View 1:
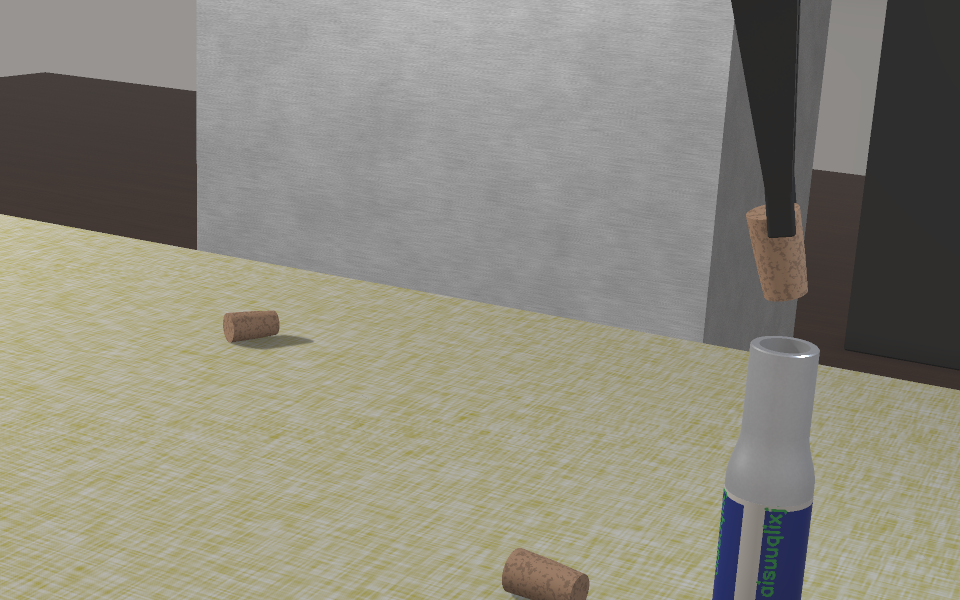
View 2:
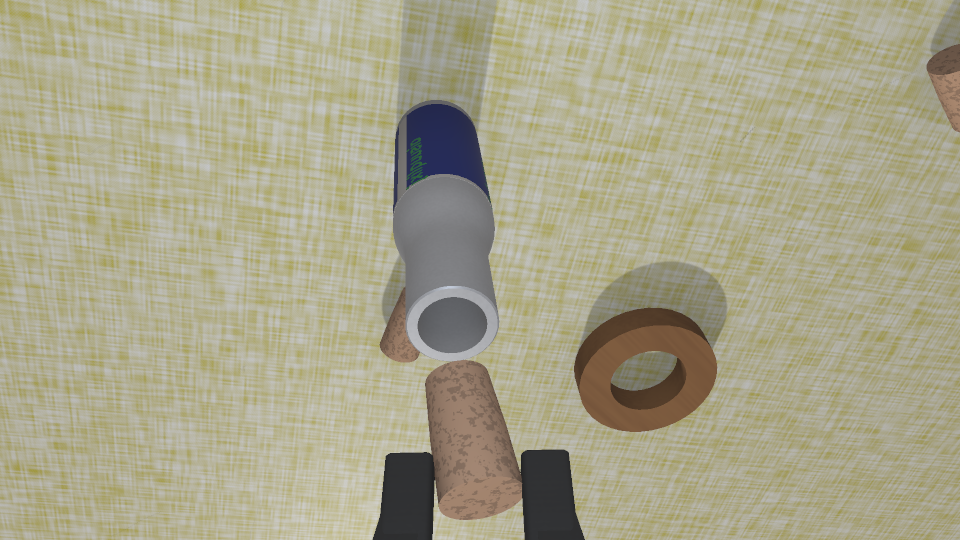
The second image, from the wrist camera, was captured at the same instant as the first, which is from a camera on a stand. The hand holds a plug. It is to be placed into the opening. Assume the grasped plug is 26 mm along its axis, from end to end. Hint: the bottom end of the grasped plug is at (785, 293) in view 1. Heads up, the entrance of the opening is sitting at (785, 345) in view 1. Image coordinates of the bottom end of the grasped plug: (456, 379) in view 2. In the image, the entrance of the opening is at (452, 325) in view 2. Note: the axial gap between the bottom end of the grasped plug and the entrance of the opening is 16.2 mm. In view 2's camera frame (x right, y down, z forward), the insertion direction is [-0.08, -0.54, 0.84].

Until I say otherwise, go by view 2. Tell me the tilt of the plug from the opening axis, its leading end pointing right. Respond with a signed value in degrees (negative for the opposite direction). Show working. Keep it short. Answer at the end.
Leading end at (456, 379)
20 mm back along its center line: (475, 468)
If it were straight, that would be at (463, 453)
The difference has a component of 11.2 px right
At about 5.5 px/mm, that's 11.2 / 5.5 = 2.0 mm
Its tail end leans asin(2.0 / 20) = 6° that way, so its leading end points left
Final answer: -6

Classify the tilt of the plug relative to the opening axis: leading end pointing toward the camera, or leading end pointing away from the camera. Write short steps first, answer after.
Leading end at (456, 379)
20 mm back along its center line: (475, 468)
If it were straight, that would be at (463, 453)
The difference has a component of 19.1 px away from the camera
At about 3.86 px/mm, that's 19.1 / 3.86 = 4.9 mm
Its tail end leans asin(4.9 / 20) = 14° that way, so its leading end points toward the camera
Final answer: toward

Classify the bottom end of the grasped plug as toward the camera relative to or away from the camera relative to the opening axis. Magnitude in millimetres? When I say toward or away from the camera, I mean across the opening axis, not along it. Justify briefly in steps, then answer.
View 2: leading end at (456, 379), opening at (452, 325)
View 1: leading end at (785, 293), opening at (785, 345)
Let g be the gap along the axis, d the offset away from view 2's camera, and s the offset to the right in view 2
s ≈ -0.1 mm
In view 2 it looks 10.9 mm out along the axis: 0.6 g + 0.8 d = 10.9
In view 1 it looks 15.6 mm out along the axis: 0.96 g - 0.01 d - 0.28 s = 15.6
Solving: g = 16.2 mm, d = 1.4 mm
Final answer: away, 1.4 mm
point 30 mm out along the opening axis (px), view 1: (796, 249)
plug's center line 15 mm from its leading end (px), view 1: (778, 246)
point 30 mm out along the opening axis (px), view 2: (461, 422)
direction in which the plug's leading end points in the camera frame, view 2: [-0.19, -0.72, 0.67]
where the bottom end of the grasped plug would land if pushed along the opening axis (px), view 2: (452, 331)
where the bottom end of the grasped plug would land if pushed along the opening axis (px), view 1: (780, 345)

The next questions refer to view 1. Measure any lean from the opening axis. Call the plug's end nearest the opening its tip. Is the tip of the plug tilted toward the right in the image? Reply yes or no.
yes

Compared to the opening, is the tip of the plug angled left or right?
Right.
